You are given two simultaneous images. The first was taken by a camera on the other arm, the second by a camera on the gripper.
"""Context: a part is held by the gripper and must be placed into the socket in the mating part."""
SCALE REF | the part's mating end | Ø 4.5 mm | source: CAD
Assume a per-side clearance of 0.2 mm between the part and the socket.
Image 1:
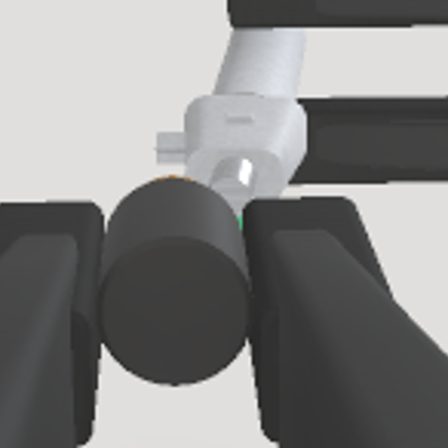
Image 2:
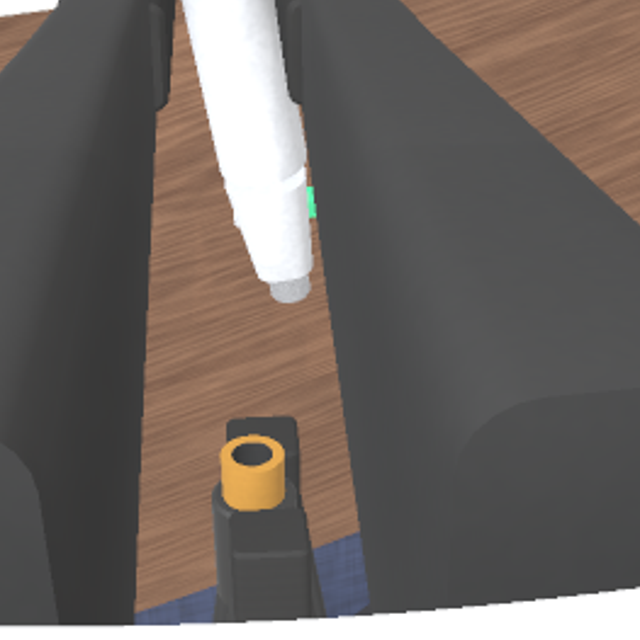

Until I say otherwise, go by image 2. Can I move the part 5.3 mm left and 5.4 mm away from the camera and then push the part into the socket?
No. Tilt the part's rear end 8 deg right and 8 deg away from the camera, pivoting on its leading end. Then make that move, and push it straight in.
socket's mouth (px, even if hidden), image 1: [173, 222]
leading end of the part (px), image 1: [228, 198]
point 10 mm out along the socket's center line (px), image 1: [172, 192]
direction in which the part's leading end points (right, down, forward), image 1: [-0.10, 0.39, -0.91]
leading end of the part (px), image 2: [291, 291]
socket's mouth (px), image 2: [252, 453]
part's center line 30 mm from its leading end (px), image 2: [243, 66]
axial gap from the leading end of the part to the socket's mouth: 27.5 mm
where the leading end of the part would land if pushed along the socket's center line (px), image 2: [295, 478]
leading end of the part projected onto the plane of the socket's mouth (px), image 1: [240, 280]
